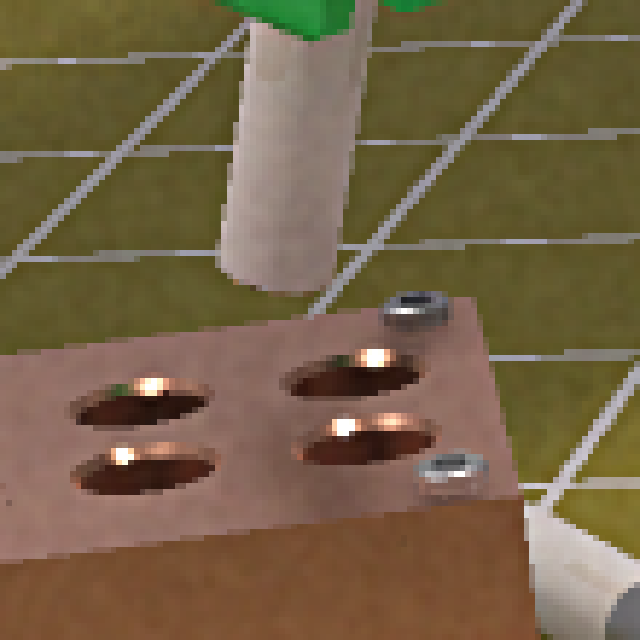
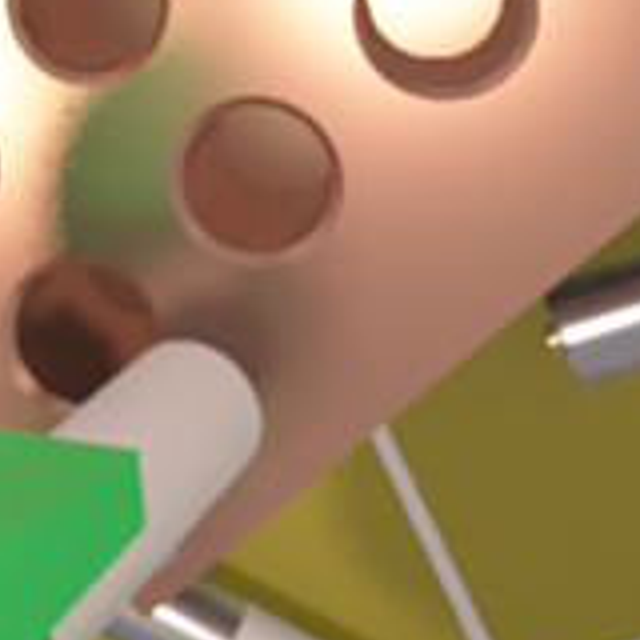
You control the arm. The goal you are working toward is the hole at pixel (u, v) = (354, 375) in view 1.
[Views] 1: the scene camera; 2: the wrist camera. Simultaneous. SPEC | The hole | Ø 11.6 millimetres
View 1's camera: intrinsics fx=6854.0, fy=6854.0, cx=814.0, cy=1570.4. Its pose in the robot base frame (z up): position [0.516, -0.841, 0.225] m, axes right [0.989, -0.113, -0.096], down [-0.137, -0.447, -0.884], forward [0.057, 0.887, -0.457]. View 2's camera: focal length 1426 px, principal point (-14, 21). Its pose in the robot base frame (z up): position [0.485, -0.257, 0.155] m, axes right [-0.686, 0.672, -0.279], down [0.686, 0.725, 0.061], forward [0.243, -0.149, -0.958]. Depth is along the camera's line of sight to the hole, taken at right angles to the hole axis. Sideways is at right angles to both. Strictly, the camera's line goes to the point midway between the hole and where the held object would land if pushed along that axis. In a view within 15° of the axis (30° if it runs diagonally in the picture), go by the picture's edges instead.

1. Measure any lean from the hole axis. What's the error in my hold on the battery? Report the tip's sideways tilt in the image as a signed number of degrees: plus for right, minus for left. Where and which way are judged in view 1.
-15°

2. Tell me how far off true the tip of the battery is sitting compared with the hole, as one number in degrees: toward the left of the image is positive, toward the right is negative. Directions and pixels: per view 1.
15°

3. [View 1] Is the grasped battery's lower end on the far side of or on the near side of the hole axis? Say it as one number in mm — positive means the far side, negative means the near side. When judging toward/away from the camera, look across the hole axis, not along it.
8.7

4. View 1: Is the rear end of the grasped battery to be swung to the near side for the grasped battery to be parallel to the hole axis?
no

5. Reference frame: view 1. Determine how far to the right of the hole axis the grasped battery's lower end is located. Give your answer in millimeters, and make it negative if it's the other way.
-5.8

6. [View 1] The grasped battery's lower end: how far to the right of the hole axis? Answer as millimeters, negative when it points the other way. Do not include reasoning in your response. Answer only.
-5.8
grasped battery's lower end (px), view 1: (274, 272)
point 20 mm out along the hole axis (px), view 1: (325, 154)
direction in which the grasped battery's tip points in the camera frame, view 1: [-0.18, 0.84, 0.52]
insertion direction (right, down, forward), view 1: [0.10, 0.88, 0.46]
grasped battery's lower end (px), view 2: (194, 408)
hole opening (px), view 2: (80, 338)
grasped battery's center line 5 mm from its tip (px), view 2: (166, 436)
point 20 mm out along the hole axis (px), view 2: (16, 420)
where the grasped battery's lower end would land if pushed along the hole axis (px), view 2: (208, 377)
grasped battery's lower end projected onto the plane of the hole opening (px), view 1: (286, 355)
